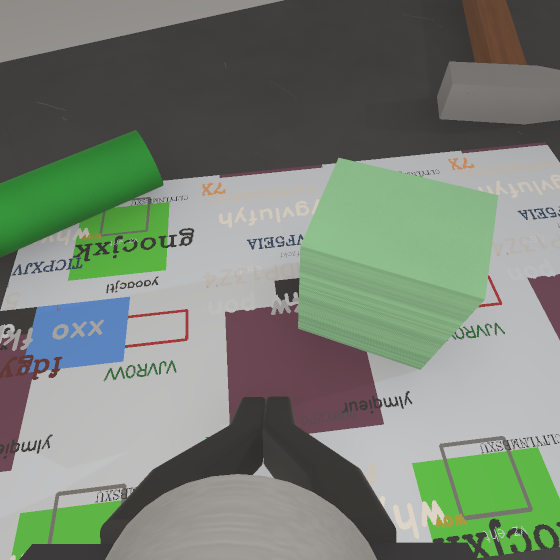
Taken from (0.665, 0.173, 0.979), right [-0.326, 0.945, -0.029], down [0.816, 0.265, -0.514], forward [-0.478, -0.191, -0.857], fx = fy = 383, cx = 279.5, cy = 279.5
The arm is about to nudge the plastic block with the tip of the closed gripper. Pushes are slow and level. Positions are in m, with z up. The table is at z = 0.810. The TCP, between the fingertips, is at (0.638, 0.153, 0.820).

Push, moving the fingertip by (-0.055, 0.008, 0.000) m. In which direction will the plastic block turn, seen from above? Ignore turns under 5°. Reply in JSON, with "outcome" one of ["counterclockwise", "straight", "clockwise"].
{"outcome": "clockwise"}

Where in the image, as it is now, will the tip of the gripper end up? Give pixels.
(321, 305)

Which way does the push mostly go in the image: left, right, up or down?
up
